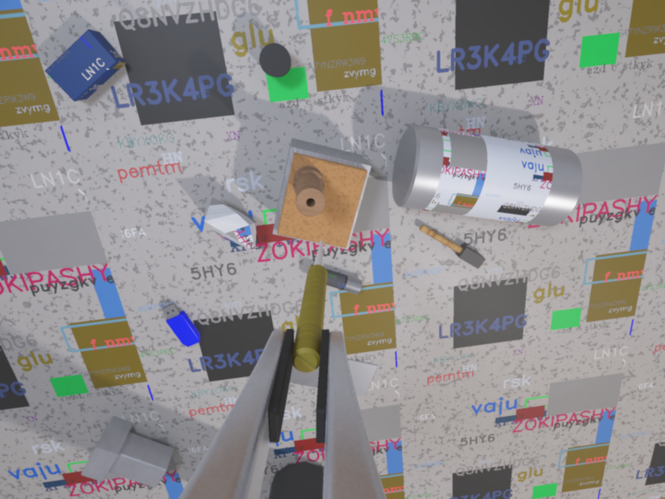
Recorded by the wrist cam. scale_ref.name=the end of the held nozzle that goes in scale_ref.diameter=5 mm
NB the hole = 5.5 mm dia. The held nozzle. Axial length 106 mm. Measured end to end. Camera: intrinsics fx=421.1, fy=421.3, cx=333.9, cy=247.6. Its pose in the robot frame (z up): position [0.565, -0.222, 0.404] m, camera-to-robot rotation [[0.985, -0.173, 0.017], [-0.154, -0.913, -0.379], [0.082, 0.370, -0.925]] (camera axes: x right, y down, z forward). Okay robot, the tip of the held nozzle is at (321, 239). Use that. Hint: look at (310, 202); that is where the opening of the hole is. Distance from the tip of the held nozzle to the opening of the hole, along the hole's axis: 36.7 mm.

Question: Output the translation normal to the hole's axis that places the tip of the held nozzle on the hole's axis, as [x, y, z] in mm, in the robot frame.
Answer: [-3.0, 10.5, 0.0]

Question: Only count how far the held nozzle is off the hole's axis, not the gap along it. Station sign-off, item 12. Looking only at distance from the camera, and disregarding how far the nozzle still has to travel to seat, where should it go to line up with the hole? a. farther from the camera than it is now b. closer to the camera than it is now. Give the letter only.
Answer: b

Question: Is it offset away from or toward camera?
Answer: Away

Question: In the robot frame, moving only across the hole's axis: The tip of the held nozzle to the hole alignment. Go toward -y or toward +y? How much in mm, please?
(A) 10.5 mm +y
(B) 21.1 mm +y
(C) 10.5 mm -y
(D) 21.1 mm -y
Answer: A

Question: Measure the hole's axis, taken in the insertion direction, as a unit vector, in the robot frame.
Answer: [0.00, 0.00, -1.00]

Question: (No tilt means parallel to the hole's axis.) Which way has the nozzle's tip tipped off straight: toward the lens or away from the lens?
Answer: Away from the lens, by 2°.

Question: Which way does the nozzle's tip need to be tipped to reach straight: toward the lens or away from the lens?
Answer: Toward the lens, by 2°.

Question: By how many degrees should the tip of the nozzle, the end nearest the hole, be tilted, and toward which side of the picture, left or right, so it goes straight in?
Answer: 5° to the left

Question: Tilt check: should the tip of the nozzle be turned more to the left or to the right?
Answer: left

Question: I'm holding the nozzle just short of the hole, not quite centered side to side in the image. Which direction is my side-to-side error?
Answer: Rightward.

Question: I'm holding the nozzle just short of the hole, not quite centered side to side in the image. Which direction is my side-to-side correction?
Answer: Leftward.

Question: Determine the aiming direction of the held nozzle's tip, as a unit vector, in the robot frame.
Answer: [0.09, -0.04, -0.99]

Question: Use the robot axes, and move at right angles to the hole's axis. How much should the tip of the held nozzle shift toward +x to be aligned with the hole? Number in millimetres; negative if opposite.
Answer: -3.0
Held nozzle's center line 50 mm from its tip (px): (316, 280)
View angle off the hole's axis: 16°
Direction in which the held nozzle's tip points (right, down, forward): [0.02, -0.35, 0.94]
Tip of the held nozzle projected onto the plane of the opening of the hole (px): (318, 218)
